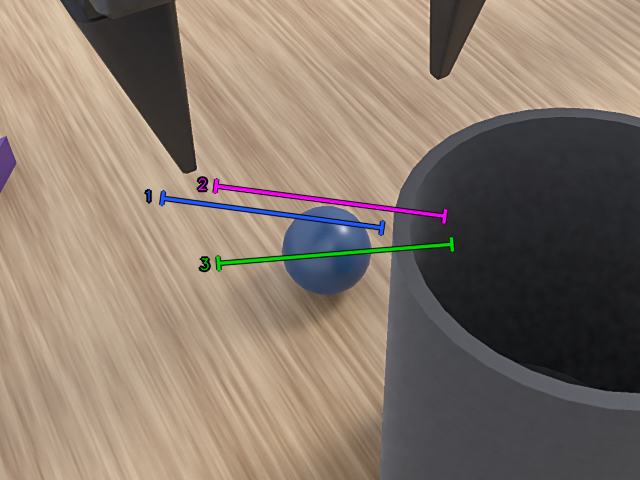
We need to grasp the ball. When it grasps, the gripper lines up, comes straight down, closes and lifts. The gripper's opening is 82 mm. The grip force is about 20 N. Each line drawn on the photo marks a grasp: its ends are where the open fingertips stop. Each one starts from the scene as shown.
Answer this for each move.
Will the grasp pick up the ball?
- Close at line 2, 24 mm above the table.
No.
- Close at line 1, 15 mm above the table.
No.
